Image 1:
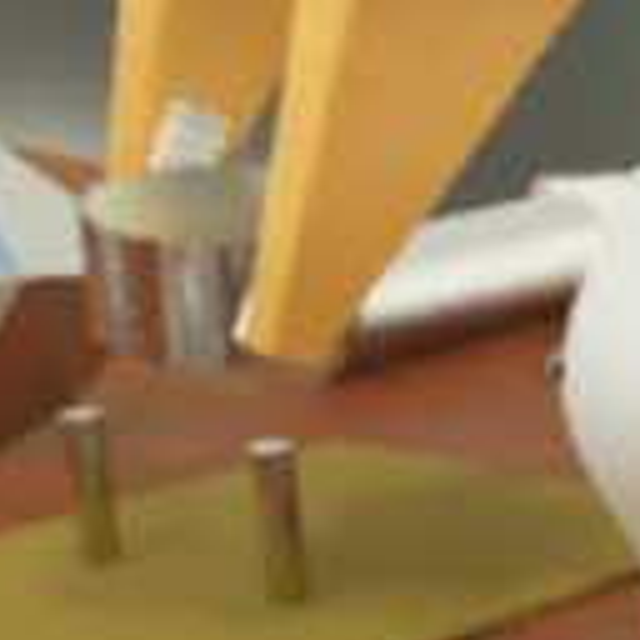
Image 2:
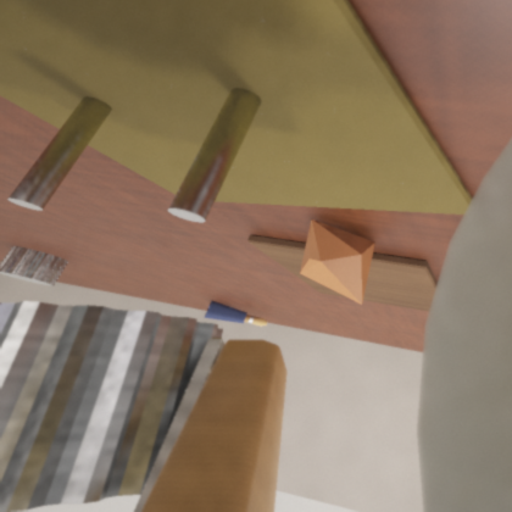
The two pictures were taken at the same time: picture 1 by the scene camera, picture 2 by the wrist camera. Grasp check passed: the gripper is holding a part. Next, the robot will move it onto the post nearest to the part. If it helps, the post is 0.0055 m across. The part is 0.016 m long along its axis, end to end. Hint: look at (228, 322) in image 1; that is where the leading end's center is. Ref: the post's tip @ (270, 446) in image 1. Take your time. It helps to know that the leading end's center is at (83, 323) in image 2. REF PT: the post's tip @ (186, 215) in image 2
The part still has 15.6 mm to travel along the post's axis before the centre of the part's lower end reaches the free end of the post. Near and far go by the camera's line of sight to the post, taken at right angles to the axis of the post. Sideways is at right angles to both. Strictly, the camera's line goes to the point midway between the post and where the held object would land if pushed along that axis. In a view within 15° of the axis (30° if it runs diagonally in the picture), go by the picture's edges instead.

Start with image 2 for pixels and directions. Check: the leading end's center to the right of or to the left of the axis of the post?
left

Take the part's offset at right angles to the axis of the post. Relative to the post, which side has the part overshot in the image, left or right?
Left

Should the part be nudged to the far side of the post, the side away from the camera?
No

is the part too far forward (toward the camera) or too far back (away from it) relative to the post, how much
too far back, 4.4 mm

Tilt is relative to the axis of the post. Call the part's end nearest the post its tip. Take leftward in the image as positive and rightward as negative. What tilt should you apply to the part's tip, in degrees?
-9°

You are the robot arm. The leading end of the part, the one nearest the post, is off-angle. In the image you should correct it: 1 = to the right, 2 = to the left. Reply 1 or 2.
1

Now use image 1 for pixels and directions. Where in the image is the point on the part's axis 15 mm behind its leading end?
(219, 211)

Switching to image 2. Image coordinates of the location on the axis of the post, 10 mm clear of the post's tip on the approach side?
(151, 286)

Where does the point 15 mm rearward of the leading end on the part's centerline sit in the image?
(24, 472)

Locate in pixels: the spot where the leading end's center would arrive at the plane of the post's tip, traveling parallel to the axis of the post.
(146, 209)

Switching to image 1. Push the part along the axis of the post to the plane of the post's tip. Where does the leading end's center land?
(243, 438)

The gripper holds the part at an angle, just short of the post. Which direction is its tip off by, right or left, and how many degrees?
Left, 3 degrees

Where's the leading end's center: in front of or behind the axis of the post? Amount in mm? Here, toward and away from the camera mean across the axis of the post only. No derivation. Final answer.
behind, 6.2 mm

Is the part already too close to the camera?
No
